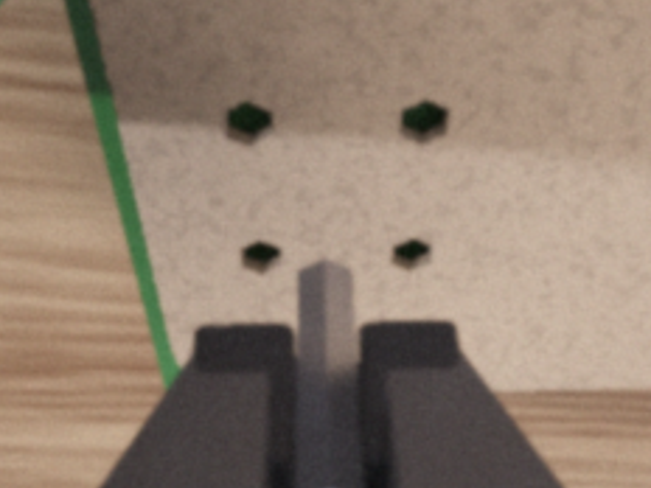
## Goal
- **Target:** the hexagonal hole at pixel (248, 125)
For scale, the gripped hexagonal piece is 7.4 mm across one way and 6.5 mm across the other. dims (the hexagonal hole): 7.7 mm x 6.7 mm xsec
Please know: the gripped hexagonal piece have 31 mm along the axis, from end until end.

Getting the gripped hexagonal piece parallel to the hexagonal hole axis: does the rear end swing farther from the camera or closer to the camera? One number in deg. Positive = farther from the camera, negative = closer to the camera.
0
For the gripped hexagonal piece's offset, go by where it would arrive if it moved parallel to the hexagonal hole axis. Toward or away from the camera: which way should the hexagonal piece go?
Toward the camera
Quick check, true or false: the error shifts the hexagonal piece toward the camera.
False
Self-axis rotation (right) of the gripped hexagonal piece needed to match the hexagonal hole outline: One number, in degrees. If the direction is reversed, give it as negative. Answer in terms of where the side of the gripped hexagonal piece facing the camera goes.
0
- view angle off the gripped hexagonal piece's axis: 46°
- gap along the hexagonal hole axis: 29 mm
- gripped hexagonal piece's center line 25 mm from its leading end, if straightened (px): [329, 457]
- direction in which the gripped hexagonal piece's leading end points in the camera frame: [-0.04, -0.76, 0.64]
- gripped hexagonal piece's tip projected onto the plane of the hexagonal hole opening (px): [322, 134]
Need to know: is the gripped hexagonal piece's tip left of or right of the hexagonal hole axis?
right
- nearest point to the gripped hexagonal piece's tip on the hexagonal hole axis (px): [237, 271]
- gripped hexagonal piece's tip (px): [325, 280]
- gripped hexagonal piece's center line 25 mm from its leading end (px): [329, 457]
